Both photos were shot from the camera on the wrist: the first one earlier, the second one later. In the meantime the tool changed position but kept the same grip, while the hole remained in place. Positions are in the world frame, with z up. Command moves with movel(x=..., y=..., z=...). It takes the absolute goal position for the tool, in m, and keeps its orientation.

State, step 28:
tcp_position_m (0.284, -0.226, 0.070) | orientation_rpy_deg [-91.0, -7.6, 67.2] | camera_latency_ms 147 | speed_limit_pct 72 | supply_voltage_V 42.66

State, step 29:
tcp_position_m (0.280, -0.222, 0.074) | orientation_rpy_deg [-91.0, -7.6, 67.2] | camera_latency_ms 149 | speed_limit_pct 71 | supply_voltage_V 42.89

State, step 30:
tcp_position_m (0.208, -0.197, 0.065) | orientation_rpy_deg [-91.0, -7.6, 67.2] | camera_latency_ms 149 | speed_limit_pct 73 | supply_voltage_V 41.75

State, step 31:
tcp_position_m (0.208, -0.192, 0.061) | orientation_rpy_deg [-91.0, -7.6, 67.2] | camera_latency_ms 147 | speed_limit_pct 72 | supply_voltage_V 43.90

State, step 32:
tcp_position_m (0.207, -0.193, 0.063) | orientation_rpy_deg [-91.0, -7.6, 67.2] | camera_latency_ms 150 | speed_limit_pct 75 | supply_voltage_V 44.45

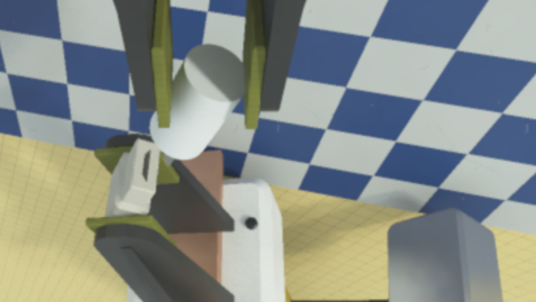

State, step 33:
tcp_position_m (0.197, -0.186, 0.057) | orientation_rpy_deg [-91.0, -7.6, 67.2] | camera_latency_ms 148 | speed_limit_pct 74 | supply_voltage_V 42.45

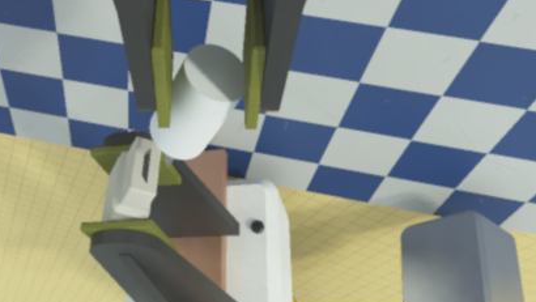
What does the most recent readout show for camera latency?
148 ms
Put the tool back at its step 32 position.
movel(x=0.207, y=-0.193, z=0.063)
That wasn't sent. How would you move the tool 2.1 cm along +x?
movel(x=0.218, y=-0.186, z=0.057)
